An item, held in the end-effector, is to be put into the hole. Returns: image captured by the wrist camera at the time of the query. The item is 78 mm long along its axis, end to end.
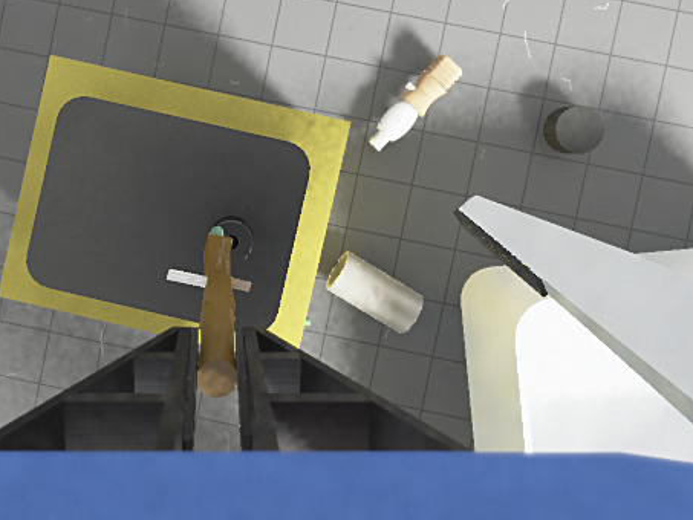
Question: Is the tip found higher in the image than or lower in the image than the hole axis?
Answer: Higher
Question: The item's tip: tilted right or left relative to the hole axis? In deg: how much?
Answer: 2 degrees left
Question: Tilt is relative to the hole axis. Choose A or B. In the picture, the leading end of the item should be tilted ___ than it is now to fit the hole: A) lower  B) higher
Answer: A
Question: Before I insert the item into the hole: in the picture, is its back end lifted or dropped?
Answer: Dropped
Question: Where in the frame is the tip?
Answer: (217, 232)
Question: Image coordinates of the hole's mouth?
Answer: (231, 242)
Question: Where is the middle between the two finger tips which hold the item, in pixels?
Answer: (217, 337)
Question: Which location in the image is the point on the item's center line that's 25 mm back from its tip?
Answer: (217, 264)
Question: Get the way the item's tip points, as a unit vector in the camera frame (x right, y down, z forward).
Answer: [0.00, -0.19, 0.98]
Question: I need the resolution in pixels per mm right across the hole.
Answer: 3.7
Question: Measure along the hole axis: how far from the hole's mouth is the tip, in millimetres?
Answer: Can't tell exactly when looking along the axis: about 0 to 19 mm. A look from the side would help.
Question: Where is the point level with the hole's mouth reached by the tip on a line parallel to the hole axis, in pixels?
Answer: (217, 231)
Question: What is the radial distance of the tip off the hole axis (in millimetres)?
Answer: 5
